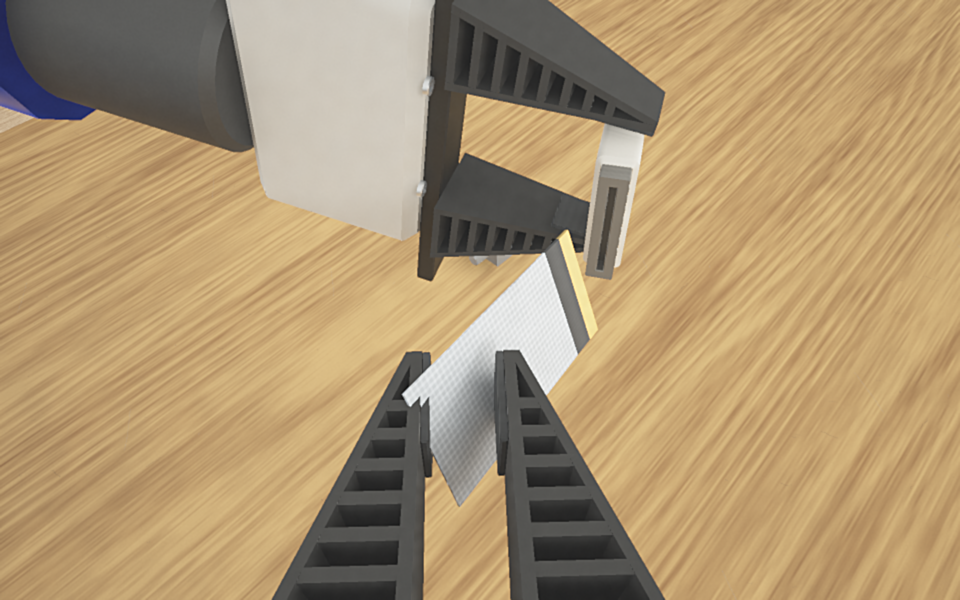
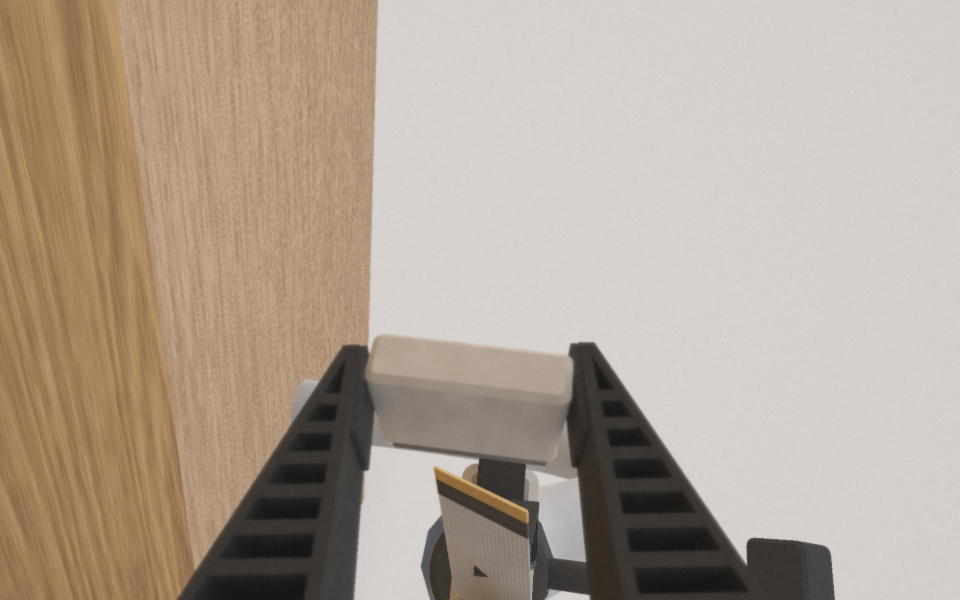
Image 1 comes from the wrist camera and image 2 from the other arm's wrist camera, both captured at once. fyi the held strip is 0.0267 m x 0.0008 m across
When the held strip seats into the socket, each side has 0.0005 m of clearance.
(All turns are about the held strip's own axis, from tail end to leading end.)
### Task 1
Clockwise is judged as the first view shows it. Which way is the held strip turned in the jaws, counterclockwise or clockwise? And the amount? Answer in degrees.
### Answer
24° counterclockwise

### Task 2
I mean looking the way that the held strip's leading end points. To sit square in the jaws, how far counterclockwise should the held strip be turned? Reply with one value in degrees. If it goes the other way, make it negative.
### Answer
-24
